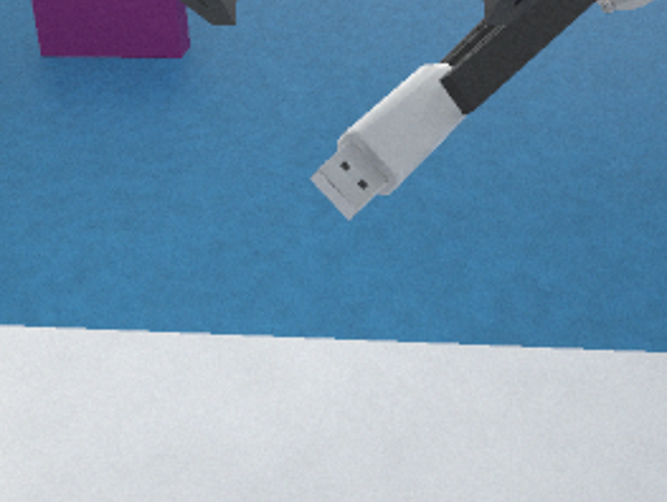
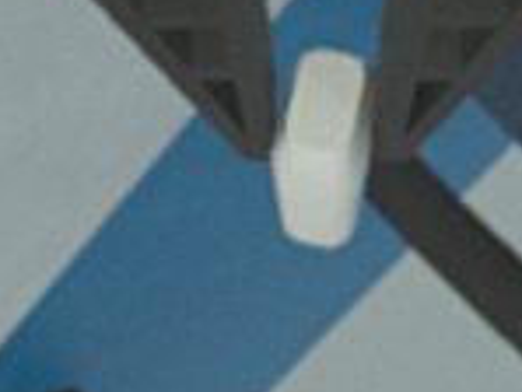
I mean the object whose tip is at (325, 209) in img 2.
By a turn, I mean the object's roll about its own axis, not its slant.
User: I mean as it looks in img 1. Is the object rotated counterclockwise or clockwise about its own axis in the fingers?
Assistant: Counterclockwise
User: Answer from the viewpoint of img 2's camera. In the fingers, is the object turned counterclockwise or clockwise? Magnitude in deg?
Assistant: Clockwise, 12°
